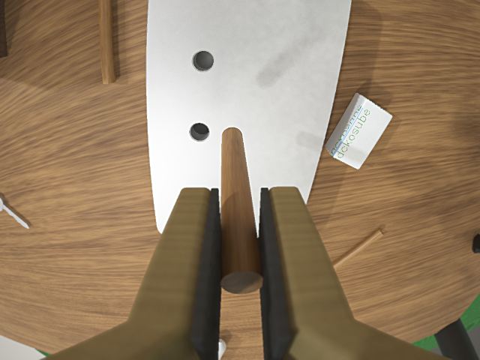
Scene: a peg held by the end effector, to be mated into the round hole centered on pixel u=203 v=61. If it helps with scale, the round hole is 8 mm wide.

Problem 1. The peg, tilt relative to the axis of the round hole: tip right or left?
Left
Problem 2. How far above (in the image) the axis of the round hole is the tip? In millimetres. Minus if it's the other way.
-21.7
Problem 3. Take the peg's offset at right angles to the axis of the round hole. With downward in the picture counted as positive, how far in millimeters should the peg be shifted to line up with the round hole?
-21.7 mm
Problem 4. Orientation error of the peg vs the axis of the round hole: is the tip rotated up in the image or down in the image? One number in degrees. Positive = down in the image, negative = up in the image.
-2
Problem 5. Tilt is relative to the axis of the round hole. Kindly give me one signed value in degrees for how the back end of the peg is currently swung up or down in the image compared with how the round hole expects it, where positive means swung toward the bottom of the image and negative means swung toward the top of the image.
+2°
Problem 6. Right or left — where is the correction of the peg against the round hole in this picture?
Left
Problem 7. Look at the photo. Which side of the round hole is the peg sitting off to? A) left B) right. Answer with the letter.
B
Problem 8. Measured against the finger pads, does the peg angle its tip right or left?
Left
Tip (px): [232, 136]
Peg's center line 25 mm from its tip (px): [235, 181]
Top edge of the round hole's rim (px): [202, 51]
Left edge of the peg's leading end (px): [221, 137]
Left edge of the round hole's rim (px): [192, 61]
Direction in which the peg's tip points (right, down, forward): [-0.05, -0.56, 0.83]
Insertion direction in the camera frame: [-0.01, -0.53, 0.85]
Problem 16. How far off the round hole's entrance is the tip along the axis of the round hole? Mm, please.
Hard to tell when looking along the axis: about 18 to 29 mm. A side view would help.
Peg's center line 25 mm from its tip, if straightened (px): [229, 178]
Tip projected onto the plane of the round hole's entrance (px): [233, 113]
